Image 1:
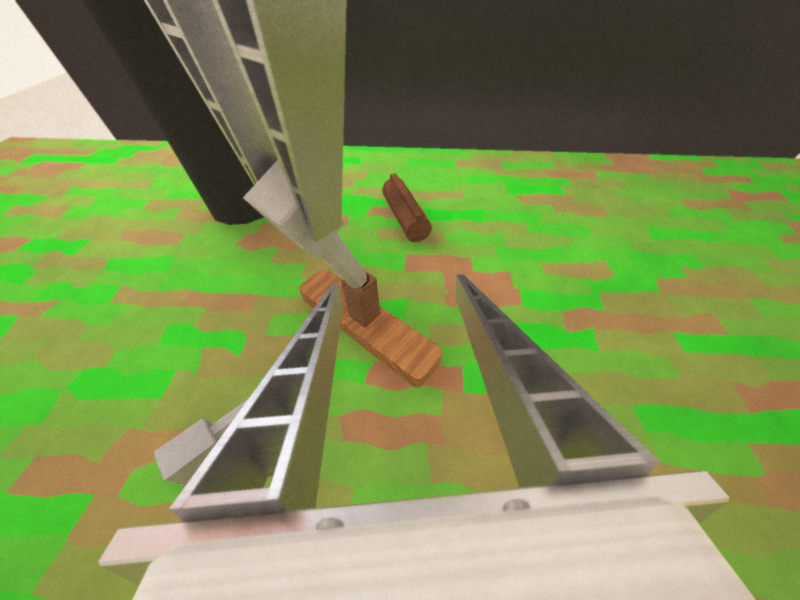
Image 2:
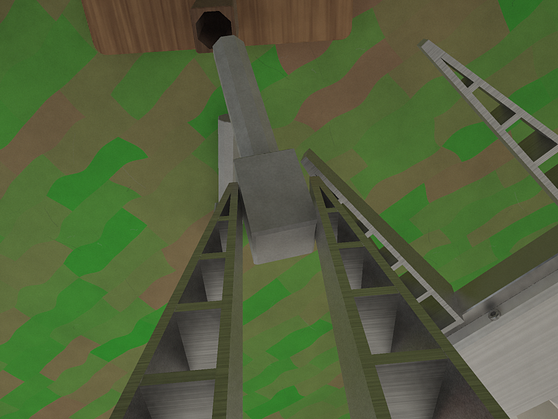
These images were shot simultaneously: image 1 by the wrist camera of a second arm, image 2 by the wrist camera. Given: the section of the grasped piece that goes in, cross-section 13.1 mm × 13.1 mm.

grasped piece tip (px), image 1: (356, 278)
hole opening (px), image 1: (358, 279)
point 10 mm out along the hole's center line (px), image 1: (356, 269)
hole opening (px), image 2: (214, 30)
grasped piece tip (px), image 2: (228, 49)
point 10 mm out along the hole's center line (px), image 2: (212, 35)
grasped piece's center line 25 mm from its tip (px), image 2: (240, 88)
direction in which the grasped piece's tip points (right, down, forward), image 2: [-0.25, -0.82, 0.52]
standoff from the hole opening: 10 mm
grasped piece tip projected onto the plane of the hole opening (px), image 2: (229, 43)
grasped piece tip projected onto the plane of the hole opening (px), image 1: (358, 288)
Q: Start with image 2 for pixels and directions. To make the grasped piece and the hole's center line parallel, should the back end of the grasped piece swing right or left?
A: left
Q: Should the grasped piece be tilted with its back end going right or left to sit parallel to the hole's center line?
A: left
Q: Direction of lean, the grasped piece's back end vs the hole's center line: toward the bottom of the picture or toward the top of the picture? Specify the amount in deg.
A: 22 degrees down
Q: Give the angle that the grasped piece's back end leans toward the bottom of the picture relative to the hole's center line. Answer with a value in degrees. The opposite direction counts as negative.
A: +22
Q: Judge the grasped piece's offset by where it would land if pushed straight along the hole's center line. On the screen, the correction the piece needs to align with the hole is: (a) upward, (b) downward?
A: (a) upward
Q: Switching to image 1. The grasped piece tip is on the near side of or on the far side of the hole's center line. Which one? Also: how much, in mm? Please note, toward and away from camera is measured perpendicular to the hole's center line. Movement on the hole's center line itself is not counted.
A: 8 mm to the near side
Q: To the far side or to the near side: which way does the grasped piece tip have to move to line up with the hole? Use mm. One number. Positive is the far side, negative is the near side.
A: +8
